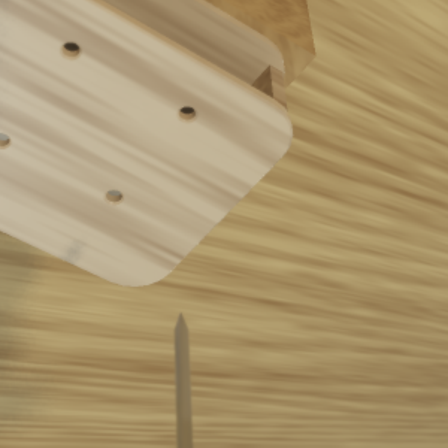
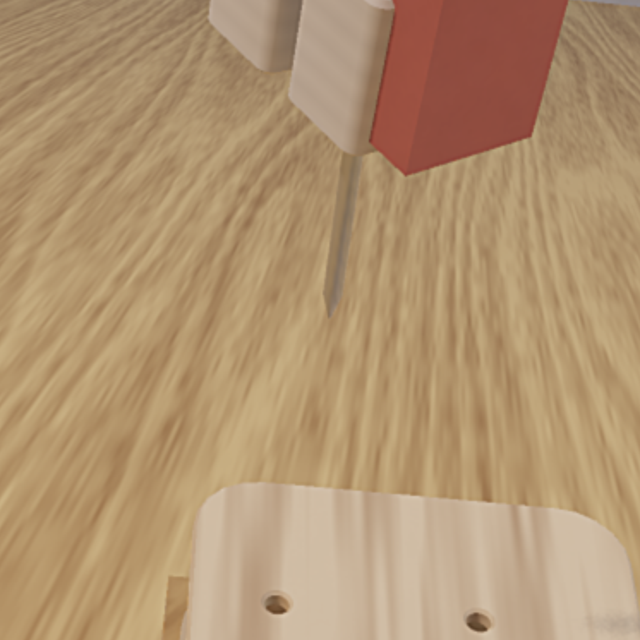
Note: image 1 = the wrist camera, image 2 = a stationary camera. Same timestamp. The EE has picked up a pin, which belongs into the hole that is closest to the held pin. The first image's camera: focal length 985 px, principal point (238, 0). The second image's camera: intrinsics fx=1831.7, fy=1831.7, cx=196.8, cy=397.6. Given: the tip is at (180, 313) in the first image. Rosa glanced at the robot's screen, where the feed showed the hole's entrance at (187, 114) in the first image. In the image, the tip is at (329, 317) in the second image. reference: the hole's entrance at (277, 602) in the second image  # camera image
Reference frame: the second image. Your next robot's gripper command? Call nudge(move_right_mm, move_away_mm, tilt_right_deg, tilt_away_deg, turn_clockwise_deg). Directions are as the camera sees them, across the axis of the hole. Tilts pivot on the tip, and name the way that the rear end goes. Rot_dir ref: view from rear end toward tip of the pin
nudge(-0.3, 0.4, 1, -2, 0)
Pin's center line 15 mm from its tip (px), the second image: (347, 186)
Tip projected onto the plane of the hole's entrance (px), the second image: (279, 605)
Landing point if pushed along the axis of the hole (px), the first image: (184, 114)
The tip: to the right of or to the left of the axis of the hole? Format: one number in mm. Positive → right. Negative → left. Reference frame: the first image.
-0.5
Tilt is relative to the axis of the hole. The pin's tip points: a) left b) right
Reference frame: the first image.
a
